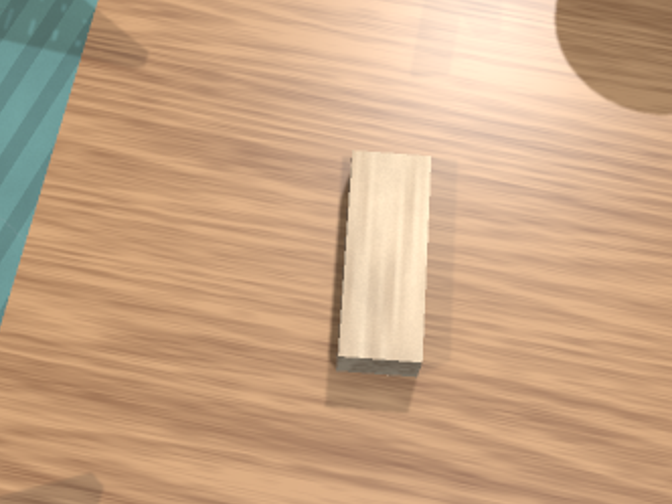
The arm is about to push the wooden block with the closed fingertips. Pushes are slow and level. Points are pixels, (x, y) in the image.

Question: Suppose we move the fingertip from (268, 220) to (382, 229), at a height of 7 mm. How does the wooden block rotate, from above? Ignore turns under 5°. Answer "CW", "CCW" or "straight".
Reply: CW
